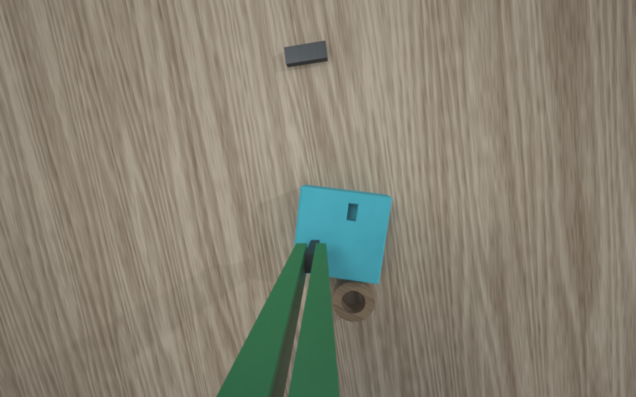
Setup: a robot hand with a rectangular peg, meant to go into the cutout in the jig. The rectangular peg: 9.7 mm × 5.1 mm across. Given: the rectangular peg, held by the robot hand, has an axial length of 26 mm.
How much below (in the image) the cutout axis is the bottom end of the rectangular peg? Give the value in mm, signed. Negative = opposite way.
21.5
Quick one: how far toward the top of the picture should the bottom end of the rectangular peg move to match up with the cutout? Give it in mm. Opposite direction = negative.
21.5
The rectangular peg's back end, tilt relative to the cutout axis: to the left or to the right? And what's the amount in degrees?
0°
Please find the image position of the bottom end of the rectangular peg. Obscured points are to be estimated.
(315, 248)
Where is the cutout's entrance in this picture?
(352, 212)
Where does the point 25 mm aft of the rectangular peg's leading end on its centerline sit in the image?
(309, 263)
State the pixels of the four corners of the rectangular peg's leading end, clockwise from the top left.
(311, 239), (319, 240), (319, 256), (311, 255)
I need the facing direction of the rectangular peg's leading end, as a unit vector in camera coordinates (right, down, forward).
[0.09, -0.12, 0.99]
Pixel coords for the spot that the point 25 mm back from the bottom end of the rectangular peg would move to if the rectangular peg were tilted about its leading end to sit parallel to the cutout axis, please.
(309, 263)
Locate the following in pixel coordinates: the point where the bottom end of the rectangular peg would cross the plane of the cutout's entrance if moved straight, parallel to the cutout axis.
(315, 247)
